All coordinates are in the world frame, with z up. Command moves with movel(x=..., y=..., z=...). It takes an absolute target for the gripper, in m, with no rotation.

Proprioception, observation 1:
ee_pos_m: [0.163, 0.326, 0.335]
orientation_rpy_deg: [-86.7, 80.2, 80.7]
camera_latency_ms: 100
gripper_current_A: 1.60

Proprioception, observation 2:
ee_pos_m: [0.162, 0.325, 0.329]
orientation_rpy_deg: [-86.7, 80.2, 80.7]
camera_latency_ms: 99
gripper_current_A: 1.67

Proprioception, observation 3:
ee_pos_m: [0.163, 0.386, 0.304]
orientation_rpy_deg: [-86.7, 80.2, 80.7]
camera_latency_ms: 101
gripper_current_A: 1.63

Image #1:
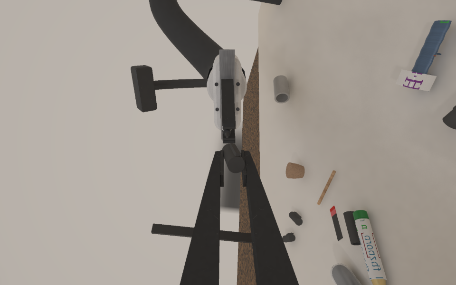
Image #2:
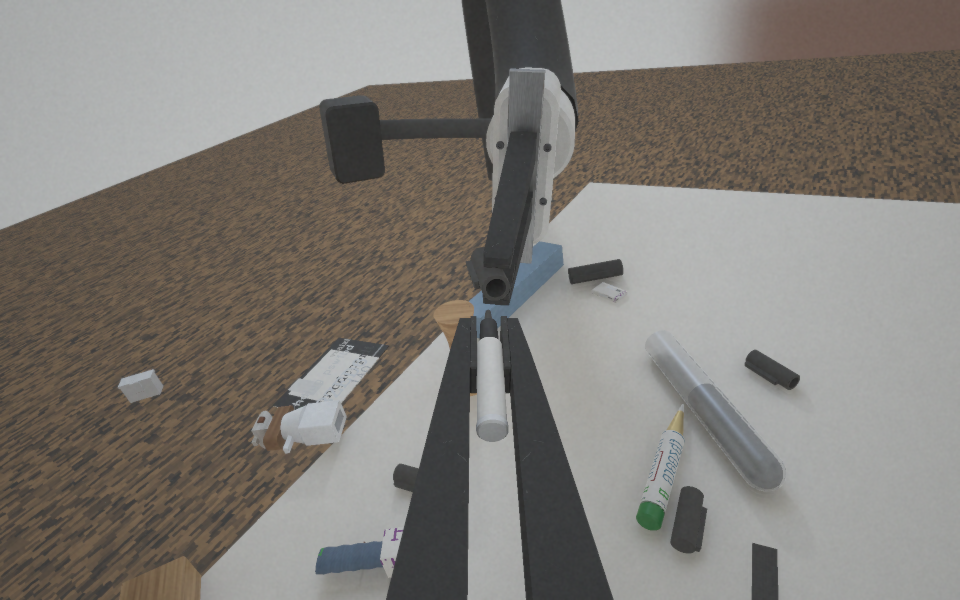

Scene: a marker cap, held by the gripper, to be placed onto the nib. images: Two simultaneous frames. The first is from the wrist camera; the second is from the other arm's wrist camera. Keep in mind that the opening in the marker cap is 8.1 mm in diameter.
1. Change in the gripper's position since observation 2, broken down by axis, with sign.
[0.001, 0.061, -0.025]
